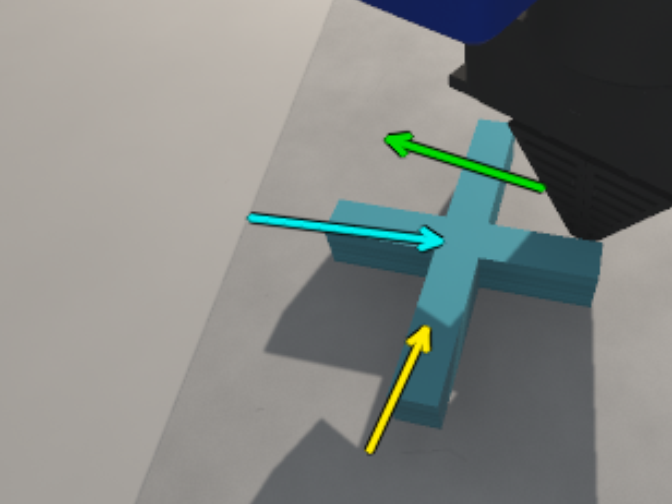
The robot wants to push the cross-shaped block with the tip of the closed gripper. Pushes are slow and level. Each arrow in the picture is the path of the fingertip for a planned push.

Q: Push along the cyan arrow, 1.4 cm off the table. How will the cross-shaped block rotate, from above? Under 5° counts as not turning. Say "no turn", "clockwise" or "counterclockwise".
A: no turn
